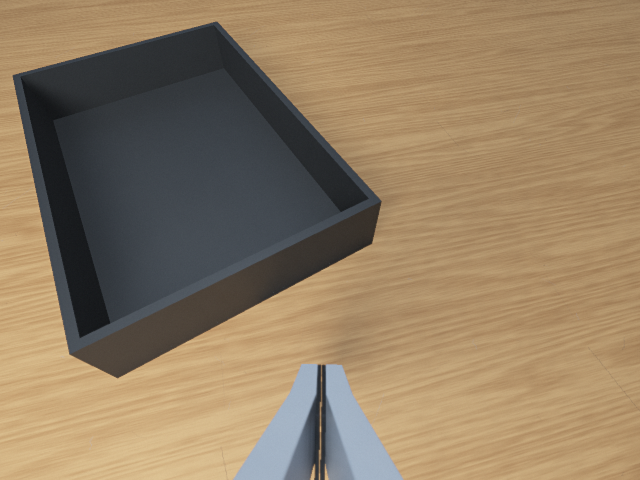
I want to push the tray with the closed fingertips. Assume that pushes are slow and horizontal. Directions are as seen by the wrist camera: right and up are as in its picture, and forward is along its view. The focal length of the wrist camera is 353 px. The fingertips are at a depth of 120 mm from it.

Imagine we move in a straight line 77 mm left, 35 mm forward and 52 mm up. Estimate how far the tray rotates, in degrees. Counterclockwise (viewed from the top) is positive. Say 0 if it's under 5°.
-14

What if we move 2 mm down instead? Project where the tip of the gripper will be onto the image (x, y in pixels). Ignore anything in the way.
(321, 400)
